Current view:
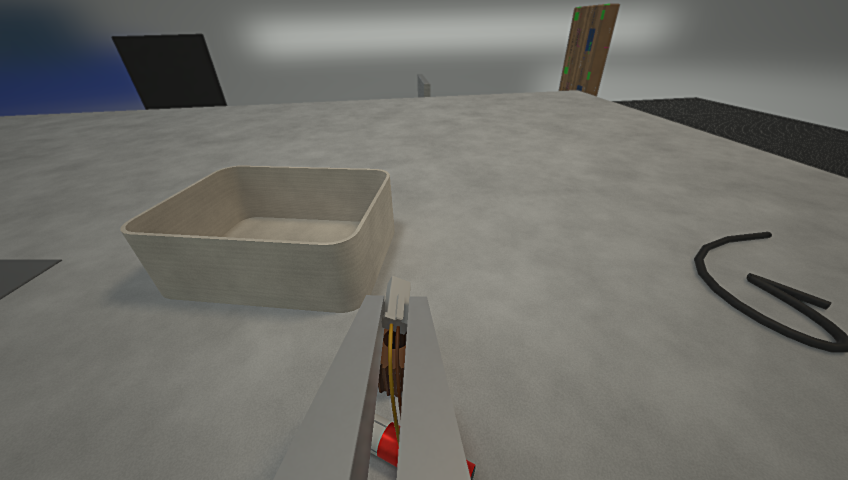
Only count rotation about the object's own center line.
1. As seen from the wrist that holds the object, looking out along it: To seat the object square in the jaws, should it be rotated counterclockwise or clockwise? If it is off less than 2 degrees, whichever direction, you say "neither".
Counterclockwise
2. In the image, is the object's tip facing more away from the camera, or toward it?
Away
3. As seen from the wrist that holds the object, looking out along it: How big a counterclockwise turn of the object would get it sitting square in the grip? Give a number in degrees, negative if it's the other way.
25
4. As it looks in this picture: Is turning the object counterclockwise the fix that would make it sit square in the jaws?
Yes
